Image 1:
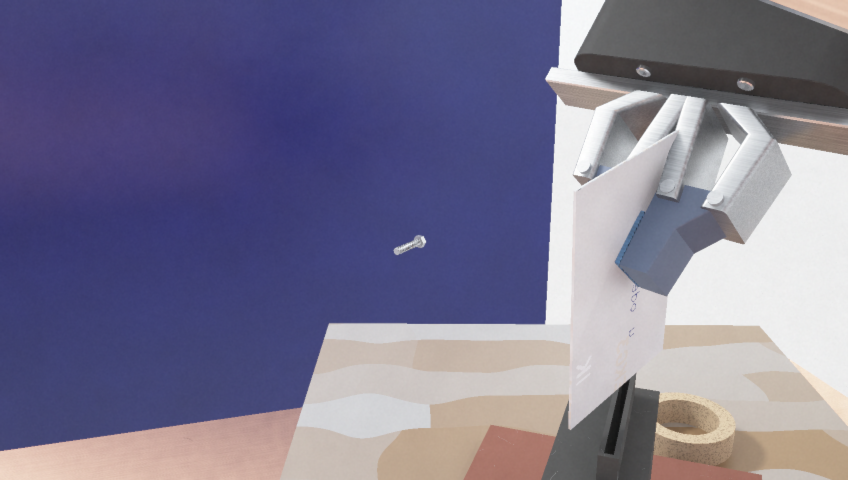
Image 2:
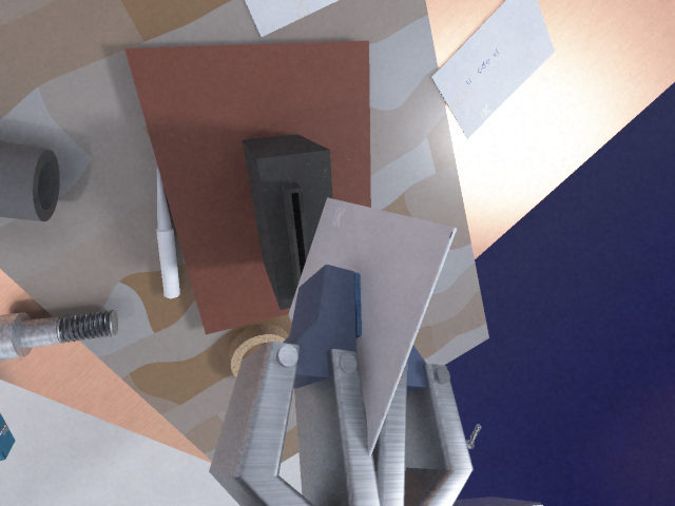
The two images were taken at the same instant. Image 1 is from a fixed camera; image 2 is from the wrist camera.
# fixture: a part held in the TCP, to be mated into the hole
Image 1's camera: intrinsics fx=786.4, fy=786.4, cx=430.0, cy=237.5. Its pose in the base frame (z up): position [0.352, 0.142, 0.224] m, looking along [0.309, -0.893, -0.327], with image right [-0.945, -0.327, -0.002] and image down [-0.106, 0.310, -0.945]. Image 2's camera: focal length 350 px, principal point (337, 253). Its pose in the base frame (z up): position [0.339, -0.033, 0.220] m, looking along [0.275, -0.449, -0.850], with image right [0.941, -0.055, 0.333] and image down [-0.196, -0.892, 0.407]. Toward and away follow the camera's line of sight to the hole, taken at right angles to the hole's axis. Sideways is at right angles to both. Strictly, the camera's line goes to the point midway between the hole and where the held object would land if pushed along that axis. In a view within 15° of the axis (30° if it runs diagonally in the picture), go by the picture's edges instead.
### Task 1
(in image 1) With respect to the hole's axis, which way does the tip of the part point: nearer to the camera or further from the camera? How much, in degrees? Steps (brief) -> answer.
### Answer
If it were straight, the part would be seen about 61° from end-on
It's seen about 49° from end-on
Its back end leans 61 - 49 = 12° nearer to the camera, so its tip points further from the camera
Answer: 12° further
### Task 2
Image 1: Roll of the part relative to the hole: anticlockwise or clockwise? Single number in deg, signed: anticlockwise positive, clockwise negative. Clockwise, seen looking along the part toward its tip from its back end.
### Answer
-27
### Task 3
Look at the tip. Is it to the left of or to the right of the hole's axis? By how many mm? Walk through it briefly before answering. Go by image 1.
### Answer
Tip at (618, 387), hole at (619, 408)
Gap along the axis ≈ 9.2 mm
Pushed straight in, it lands at (616, 410)
Its miss has a component of 2.7 px to the left
Scale that way ≈ 2.99 px/mm
Offset = 2.7 / 2.99 = 0.9 mm
Answer: 0.9 mm left
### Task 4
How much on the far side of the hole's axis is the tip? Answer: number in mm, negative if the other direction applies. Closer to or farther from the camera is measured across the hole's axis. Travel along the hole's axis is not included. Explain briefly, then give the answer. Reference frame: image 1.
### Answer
Image 1: tip at (618, 387), hole at (619, 408)
Image 2: tip at (308, 257), hole at (301, 252)
Let g be the gap along the axis, d the offset away from image 1's camera, and s the offset to the right in image 1
s ≈ -0.9 mm
In image 1 it looks 7.1 mm out along the axis: 0.86 g + 0.51 d = 7.1
In image 2 it looks 3.3 mm out along the axis: 0.47 g + 0.84 d - 0.28 s = 3.3
Solving: g = 9.1 mm, d = -1.5 mm
Answer: -1.5
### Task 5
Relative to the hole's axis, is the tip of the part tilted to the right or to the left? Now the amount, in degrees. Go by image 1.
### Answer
1° right
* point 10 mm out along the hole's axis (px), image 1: (621, 383)
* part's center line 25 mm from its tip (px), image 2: (324, 272)
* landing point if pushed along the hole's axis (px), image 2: (302, 249)
